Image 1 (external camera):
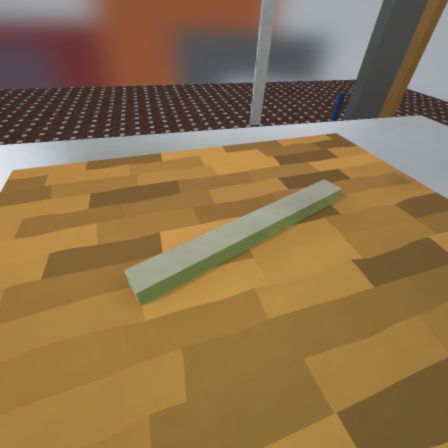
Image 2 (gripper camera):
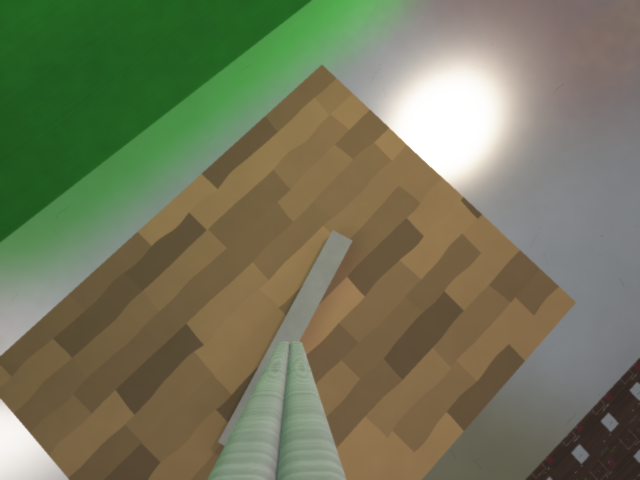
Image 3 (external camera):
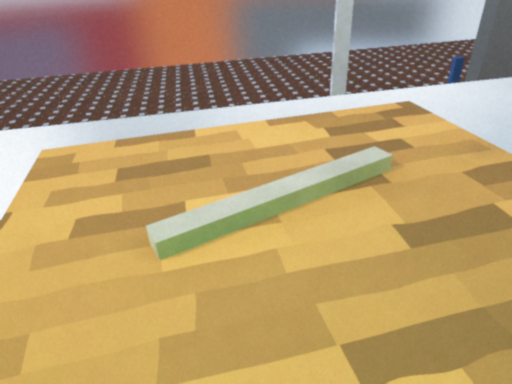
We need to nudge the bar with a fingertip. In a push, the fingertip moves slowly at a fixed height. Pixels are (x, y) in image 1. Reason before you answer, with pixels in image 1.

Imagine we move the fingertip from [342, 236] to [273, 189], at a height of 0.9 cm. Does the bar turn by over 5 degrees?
Center of mass: [254, 227]
Looking along the push, its line passes 5.8 cm right of the center of mass.
Pushing on the right turns it counterclockwise.
Answer: Yes
